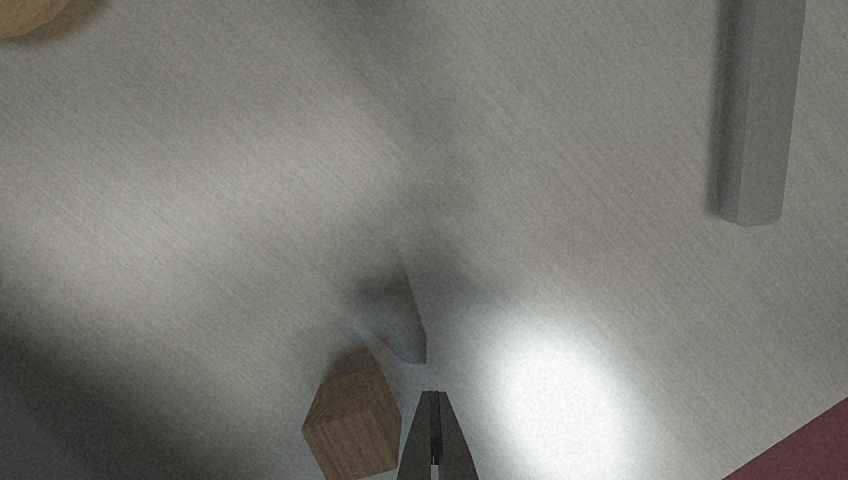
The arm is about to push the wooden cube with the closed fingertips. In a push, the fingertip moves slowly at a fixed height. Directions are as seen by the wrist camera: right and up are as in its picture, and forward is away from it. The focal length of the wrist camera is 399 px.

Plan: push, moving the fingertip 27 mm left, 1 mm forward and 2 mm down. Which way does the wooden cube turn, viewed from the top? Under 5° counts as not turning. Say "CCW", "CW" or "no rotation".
CCW

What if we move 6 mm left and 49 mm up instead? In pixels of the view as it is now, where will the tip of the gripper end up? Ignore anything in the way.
[418, 283]

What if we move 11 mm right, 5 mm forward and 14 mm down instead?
[459, 432]

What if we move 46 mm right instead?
[545, 402]

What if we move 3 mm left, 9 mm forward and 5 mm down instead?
[425, 405]

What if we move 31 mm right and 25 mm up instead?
[510, 339]

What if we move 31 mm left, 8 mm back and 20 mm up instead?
[353, 359]
